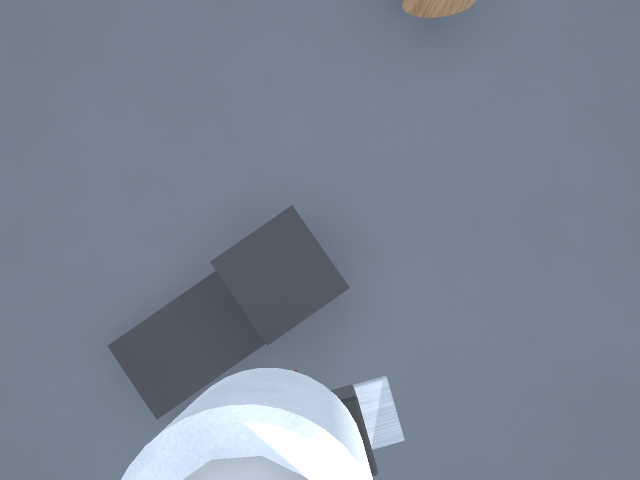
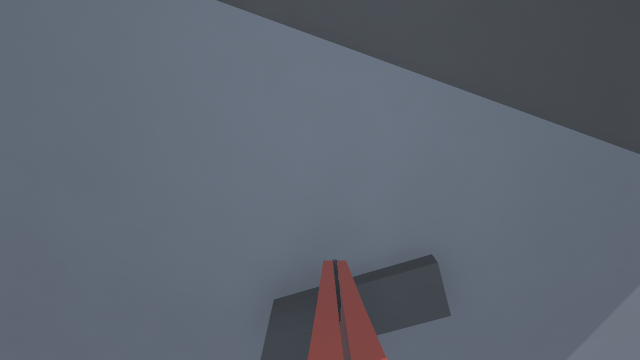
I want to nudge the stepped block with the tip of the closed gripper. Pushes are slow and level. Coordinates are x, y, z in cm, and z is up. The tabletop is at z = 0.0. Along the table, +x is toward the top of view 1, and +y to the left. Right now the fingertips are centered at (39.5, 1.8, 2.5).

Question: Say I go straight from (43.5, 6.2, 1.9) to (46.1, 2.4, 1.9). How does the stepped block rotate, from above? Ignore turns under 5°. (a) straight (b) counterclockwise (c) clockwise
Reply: c
